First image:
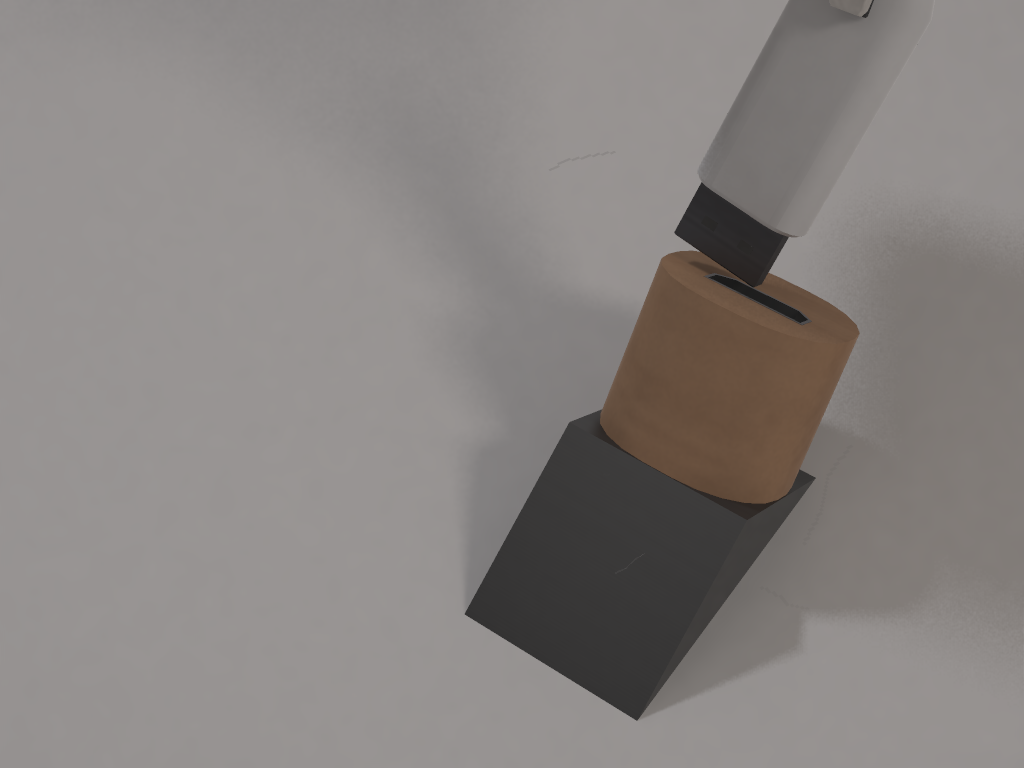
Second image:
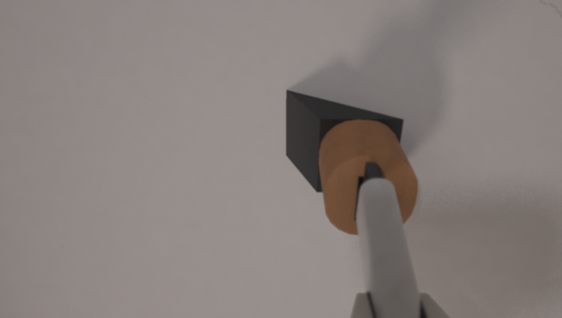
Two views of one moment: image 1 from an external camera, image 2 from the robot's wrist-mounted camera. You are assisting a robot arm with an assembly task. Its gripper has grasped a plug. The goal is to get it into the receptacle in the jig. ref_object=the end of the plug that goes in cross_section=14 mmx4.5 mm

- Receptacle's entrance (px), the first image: [760, 297]
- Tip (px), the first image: [719, 258]
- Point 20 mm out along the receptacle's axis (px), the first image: [815, 165]
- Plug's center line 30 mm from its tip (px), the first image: [824, 71]
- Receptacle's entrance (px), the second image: [366, 198]
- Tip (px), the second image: [370, 181]
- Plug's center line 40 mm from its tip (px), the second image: [391, 302]
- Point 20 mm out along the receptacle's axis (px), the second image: [379, 242]
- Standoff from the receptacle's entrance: 2.4 mm
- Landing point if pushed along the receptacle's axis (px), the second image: [369, 176]
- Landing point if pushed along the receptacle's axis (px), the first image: [713, 274]
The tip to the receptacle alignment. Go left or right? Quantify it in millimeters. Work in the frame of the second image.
Left, 2.7 mm
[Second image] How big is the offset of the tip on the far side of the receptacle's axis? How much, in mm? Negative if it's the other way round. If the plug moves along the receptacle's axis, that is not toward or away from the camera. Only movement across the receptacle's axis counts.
-7.2
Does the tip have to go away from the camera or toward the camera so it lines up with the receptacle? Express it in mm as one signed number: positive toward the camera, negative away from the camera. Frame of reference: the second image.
-7.2
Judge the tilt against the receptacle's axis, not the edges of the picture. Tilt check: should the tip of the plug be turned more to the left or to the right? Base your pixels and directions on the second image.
left
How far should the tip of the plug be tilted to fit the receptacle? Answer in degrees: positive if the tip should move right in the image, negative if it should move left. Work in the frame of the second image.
-5°
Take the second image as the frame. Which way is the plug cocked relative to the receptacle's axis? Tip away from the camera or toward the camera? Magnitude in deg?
Toward, 7°
